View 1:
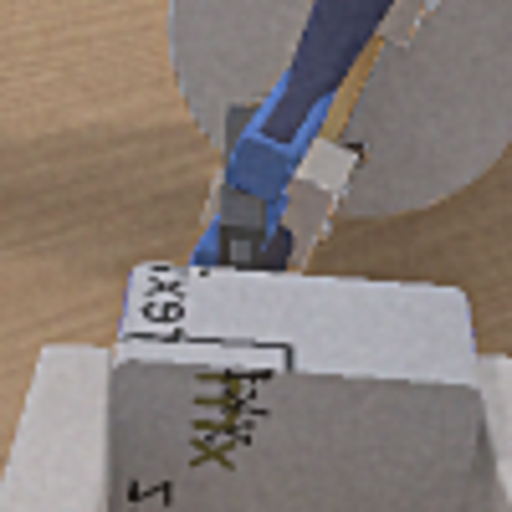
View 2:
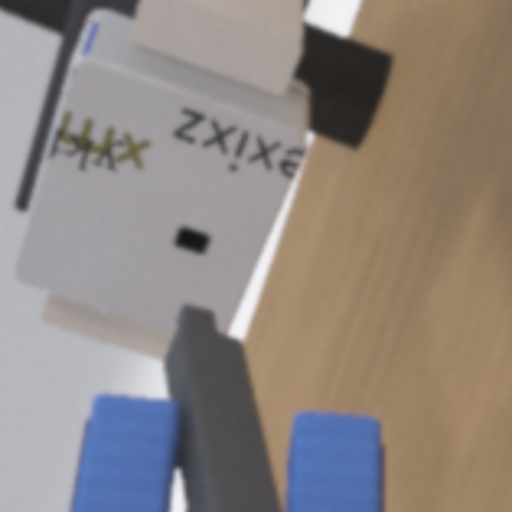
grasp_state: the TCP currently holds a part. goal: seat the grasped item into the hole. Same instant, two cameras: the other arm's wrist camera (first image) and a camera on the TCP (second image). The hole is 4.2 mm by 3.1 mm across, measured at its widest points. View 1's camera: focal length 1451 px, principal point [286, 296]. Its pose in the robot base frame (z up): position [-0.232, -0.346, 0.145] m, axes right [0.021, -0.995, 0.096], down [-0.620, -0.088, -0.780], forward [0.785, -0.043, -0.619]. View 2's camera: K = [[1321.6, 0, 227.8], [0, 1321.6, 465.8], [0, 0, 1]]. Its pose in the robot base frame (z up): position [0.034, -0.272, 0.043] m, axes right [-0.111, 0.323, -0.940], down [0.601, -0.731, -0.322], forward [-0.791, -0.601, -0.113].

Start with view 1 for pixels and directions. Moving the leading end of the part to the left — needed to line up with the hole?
No
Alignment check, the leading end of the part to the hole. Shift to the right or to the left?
Right
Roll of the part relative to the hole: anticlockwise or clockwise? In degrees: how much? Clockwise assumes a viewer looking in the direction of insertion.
Unclear from this view: somewhere between 15° clockwise and 15° anticlockwise. A closer look or another angle would help.
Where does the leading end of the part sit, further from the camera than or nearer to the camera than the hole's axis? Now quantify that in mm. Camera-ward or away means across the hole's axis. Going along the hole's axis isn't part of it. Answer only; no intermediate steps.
Nearer, 0.3 mm
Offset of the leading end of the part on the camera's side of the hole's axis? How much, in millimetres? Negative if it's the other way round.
+0.3
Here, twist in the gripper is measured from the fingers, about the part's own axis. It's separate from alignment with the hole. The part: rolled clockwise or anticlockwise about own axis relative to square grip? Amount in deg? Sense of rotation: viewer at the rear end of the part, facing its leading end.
Unclear from this view: somewhere between 33° clockwise and 3° clockwise. I'd look again from closer, or from another side.
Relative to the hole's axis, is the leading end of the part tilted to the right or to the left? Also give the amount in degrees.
Right, 1°
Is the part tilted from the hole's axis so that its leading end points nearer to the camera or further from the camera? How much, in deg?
Nearer, 11°
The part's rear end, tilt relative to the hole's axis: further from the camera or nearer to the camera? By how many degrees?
Further, 11°
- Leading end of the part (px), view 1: [239, 274]
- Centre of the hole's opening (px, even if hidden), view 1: [301, 438]
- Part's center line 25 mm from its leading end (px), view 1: [242, 203]
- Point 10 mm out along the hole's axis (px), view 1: [302, 380]
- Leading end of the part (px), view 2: [195, 315]
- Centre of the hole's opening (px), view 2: [192, 240]
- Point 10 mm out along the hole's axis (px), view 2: [186, 279]
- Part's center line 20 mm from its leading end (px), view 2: [217, 432]
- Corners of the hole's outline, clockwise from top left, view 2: [180, 225], [211, 236], [203, 255], [173, 245]
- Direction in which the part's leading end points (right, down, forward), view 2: [-0.13, -0.65, 0.75]
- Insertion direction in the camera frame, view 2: [0.05, -0.62, 0.78]
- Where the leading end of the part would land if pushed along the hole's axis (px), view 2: [212, 189]
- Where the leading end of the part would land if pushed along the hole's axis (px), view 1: [228, 432]
